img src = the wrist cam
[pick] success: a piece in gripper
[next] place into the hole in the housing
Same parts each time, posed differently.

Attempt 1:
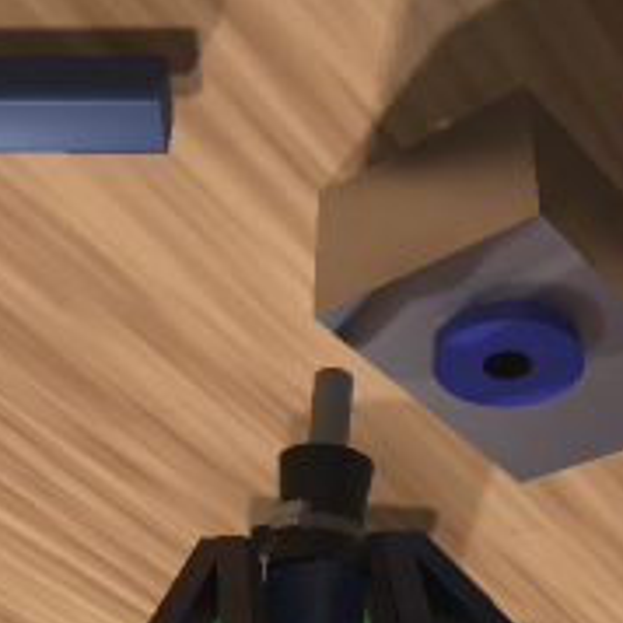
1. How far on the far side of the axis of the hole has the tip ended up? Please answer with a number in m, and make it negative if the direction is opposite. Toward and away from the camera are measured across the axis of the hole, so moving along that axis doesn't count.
0.001
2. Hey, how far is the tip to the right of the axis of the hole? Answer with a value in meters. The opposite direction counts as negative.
-0.019
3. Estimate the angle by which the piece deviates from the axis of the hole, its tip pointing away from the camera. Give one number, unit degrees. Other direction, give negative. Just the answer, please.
-7
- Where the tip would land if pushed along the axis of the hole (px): [334, 373]

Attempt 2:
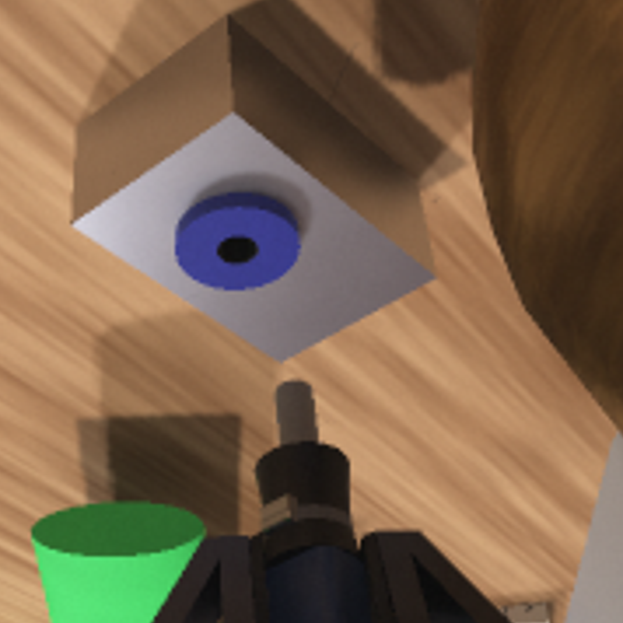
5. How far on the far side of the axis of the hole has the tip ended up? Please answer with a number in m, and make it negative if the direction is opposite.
-0.003
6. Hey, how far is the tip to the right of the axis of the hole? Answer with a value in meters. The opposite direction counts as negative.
0.005
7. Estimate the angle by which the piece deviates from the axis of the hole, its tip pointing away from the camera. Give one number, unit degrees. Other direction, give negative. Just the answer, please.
2
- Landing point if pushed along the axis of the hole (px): [279, 231]

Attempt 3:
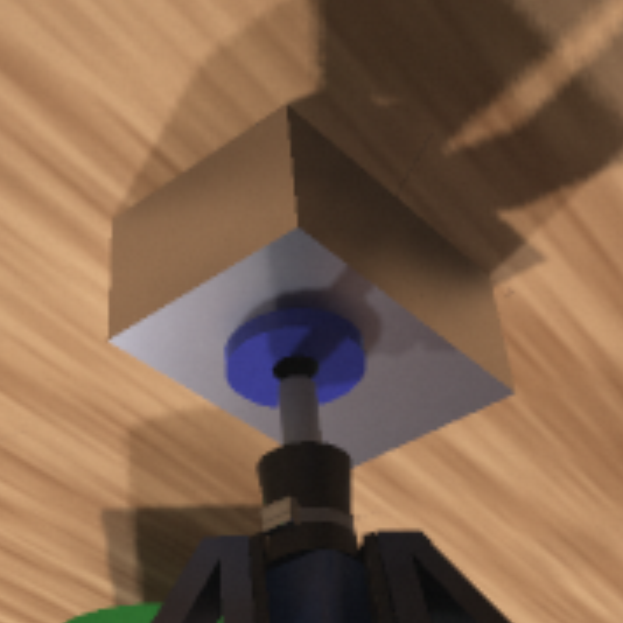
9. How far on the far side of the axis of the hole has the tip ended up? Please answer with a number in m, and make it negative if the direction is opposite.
0.000
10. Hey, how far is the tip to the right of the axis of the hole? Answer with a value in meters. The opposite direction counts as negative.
0.000
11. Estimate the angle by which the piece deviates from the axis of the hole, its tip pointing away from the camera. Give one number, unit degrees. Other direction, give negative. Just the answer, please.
0
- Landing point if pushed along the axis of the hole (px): [295, 370]

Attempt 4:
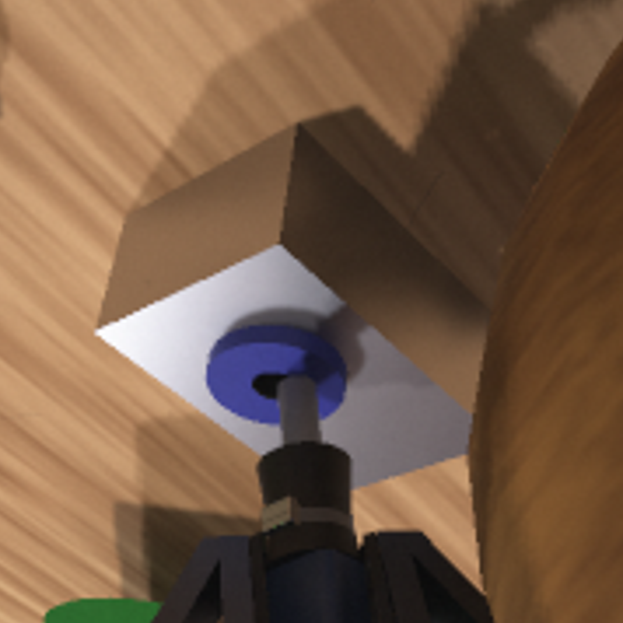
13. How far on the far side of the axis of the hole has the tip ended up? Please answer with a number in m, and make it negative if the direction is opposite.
-0.001
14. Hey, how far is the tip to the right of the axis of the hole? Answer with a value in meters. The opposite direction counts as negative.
0.002
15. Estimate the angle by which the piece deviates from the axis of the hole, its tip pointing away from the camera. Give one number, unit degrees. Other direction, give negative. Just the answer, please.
0
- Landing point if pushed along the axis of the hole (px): [297, 382]

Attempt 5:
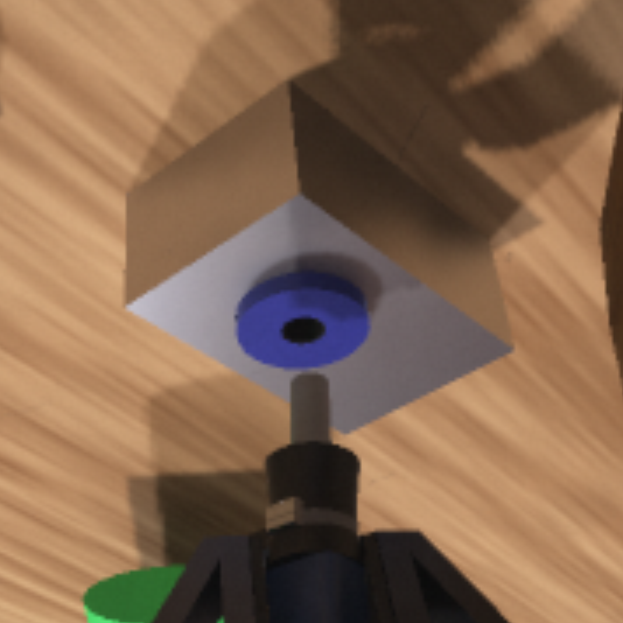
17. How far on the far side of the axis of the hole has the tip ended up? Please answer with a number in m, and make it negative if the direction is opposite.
-0.004
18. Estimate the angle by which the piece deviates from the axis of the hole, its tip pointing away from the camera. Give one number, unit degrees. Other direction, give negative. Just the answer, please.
-1
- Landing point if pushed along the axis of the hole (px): [302, 310]

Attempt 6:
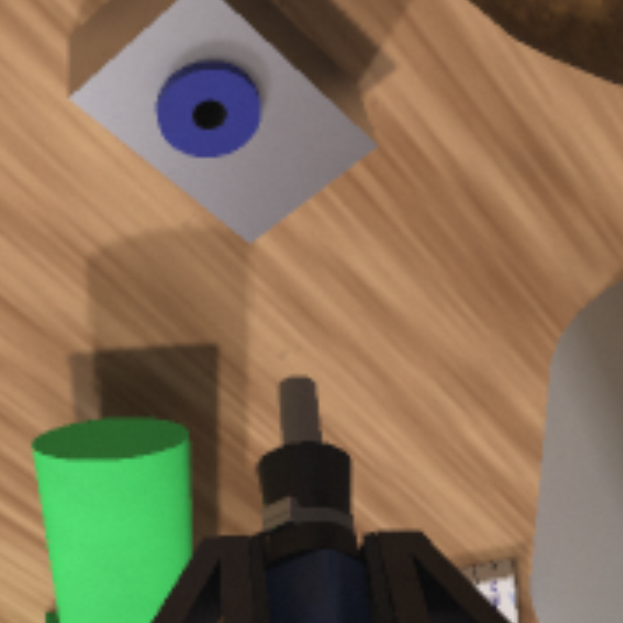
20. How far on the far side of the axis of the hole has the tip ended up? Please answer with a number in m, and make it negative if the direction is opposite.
-0.004
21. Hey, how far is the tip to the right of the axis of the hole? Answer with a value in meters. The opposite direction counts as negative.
0.005
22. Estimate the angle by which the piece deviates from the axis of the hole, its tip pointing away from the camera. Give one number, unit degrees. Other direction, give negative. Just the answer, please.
-9
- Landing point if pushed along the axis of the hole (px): [238, 89]

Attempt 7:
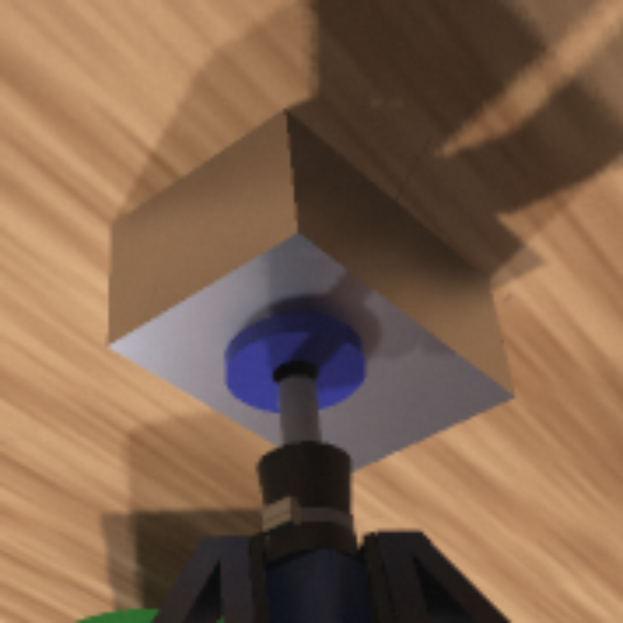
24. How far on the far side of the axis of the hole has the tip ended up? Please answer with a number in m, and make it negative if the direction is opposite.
0.000
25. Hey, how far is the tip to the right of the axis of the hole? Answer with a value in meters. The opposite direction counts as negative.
0.000
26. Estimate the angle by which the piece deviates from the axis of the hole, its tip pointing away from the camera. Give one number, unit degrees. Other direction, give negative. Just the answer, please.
0
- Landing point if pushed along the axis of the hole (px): [295, 374]

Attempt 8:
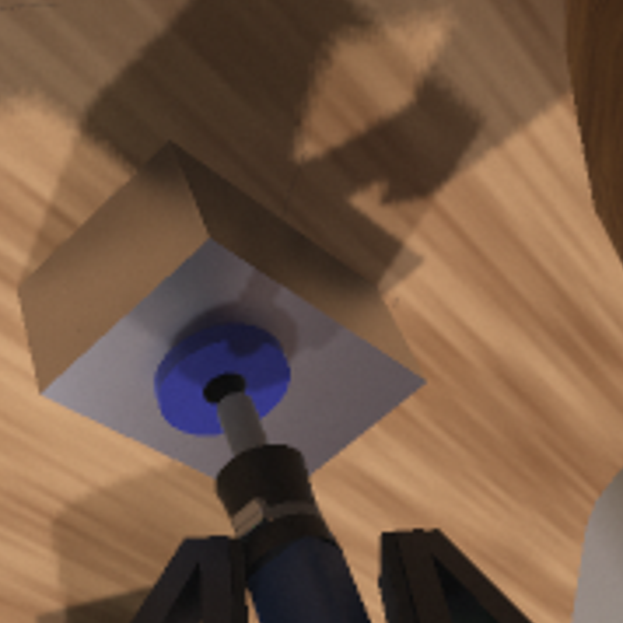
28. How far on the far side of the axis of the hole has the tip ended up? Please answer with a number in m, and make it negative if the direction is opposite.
-0.001
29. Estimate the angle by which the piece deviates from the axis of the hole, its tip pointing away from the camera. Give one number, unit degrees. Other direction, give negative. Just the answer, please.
0
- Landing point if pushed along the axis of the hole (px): [225, 380]
